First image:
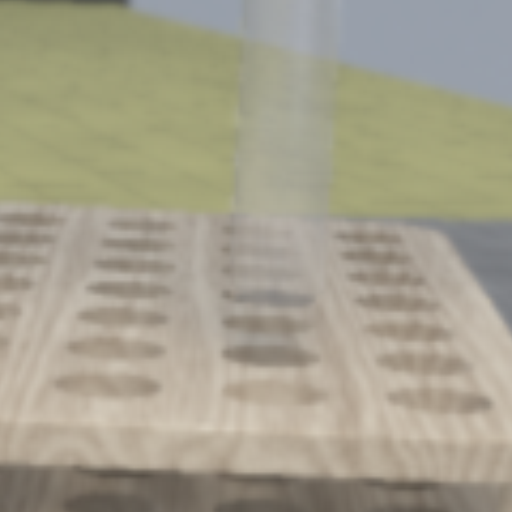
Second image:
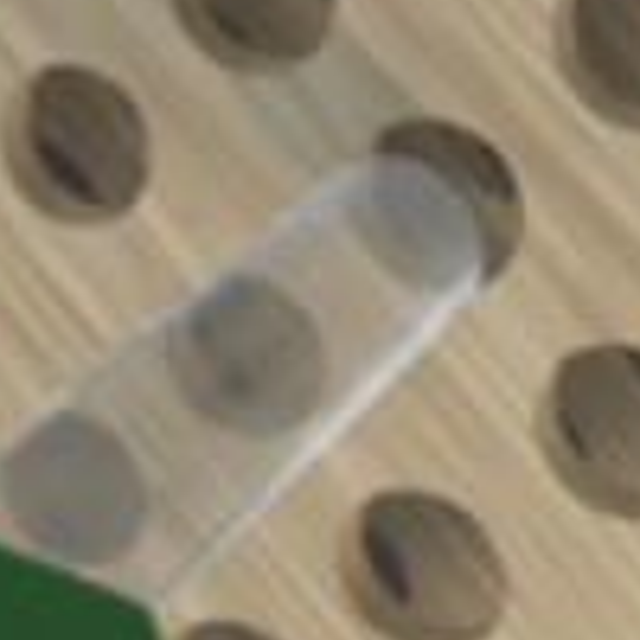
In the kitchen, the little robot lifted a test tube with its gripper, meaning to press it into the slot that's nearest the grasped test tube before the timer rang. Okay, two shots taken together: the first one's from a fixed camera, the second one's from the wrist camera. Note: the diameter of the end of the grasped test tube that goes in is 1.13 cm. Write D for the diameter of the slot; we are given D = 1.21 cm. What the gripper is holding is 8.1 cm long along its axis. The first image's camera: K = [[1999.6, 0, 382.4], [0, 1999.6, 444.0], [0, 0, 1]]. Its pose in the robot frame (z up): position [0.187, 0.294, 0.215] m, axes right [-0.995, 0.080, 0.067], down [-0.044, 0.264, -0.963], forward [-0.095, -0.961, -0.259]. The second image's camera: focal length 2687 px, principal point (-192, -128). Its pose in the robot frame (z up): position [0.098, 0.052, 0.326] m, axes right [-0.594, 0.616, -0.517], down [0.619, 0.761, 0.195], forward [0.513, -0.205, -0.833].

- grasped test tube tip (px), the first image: (275, 298)
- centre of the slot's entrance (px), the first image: (270, 356)
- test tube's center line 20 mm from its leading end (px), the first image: (284, 131)
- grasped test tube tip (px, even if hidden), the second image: (400, 237)
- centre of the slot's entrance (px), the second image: (434, 206)
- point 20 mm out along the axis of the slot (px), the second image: (325, 306)
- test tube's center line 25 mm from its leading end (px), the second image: (249, 372)
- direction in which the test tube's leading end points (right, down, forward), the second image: [0.52, -0.19, 0.83]
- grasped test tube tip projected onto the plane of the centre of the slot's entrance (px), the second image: (436, 204)
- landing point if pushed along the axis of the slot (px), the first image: (272, 356)
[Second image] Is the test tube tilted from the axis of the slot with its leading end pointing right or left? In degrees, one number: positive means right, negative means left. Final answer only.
0
